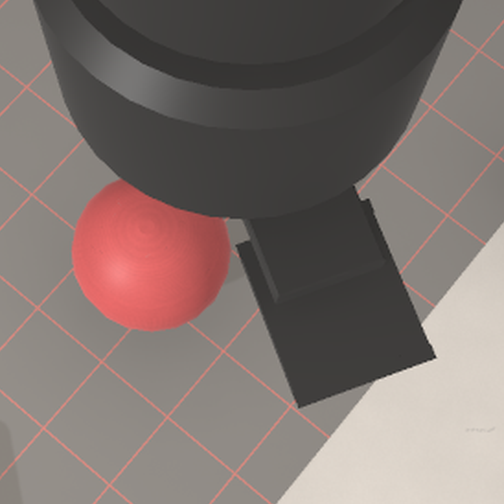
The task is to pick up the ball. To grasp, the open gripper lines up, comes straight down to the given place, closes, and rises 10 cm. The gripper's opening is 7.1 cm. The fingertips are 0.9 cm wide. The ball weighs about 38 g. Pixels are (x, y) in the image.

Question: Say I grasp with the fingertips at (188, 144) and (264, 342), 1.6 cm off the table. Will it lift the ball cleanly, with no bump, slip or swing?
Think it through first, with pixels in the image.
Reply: Way in: clear.
The fingers overlap it by 2.4 cm from their tips.
They only catch its edge, so the first finger pushes it aside.
Answer: No.
